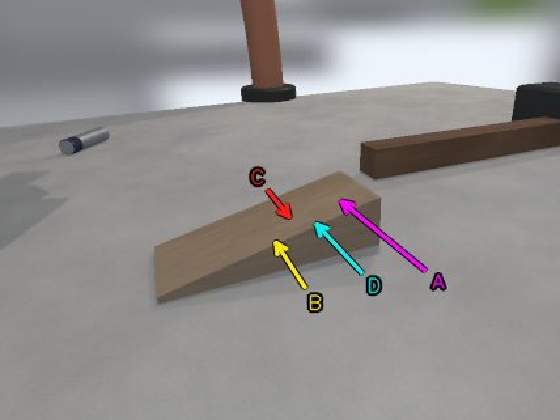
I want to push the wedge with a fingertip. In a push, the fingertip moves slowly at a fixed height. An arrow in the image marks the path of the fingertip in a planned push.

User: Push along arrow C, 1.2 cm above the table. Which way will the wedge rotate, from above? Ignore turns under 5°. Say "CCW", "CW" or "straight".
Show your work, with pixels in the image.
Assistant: The push goes from (268, 190) to (289, 216).
In the image, it goes mostly down.
The center of mass is at (293, 226). Projected to the push's height, it's at (292, 219).
The push's line passes through the center of mass.
Pushing down, through the center of mass, slides it with almost no turn.
Answer: straight
